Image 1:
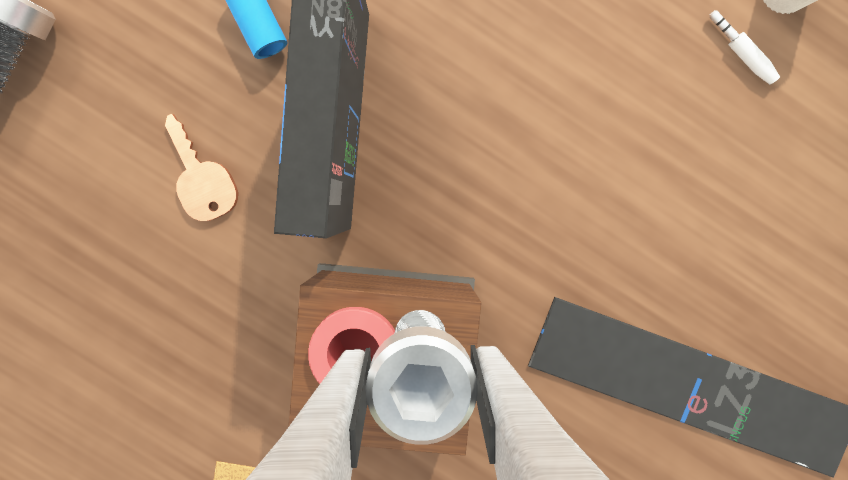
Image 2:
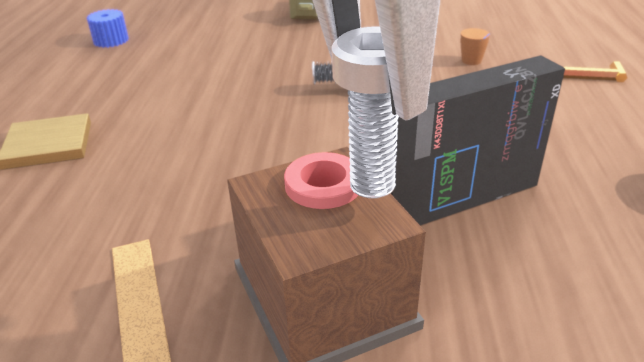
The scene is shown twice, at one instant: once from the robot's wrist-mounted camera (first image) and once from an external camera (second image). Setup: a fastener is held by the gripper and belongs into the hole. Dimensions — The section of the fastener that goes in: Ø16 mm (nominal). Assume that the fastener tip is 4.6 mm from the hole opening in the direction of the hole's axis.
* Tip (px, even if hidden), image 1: (419, 334)
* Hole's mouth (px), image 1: (353, 355)
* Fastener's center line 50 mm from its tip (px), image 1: (421, 388)
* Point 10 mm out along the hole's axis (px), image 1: (350, 363)
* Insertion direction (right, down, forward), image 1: [-0.01, -0.06, 1.00]
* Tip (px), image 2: (372, 185)
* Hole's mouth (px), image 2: (323, 173)
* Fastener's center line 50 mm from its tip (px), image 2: (374, 50)
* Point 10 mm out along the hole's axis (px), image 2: (322, 150)
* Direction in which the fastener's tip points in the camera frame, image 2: [0.04, 0.80, 0.60]
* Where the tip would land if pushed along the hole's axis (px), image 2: (372, 196)
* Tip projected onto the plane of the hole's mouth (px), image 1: (419, 330)

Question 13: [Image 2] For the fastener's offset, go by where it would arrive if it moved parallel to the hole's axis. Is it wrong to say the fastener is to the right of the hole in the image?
No

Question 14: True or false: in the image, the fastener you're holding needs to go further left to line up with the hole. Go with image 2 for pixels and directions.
True

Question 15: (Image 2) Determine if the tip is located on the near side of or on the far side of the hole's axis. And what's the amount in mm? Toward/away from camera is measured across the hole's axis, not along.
Near side, 13.7 mm

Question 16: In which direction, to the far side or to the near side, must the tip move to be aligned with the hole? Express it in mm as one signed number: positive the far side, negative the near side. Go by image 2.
13.7

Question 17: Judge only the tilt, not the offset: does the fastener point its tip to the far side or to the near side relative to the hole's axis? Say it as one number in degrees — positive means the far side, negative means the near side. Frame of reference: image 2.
1

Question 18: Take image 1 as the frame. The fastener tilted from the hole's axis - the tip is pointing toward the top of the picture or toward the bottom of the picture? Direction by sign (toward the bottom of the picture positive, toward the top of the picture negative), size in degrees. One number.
-1
